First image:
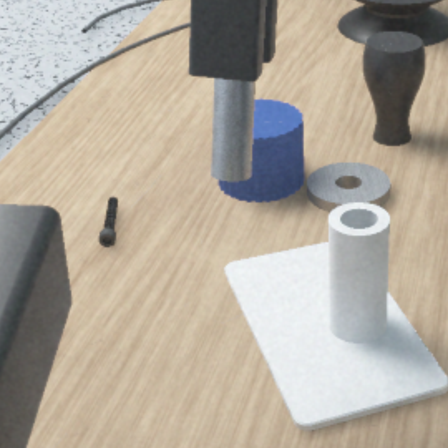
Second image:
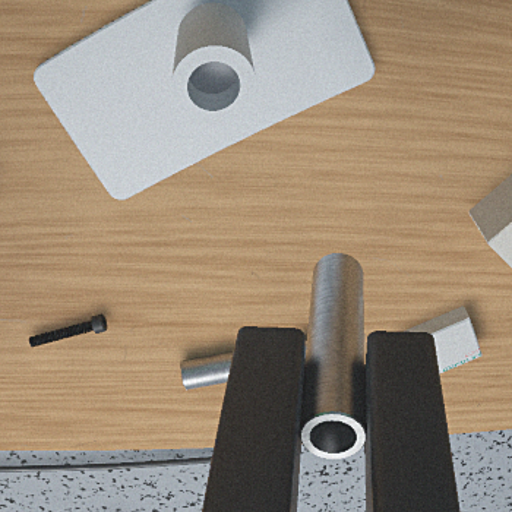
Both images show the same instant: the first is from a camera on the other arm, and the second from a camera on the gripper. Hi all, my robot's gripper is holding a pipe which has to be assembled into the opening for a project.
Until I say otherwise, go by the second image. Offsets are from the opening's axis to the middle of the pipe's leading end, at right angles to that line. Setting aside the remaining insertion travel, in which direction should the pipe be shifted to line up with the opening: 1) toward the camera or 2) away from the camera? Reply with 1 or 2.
1
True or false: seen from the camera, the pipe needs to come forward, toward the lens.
True
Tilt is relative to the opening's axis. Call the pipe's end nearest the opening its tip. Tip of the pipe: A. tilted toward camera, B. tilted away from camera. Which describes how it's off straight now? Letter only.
B
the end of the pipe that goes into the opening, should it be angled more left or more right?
left
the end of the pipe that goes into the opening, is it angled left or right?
right
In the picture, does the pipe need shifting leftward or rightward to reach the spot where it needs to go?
It needs shifting leftward.
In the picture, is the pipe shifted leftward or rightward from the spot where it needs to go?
It's shifted rightward.
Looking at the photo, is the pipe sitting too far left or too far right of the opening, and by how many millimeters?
Too far right, 18.1 mm
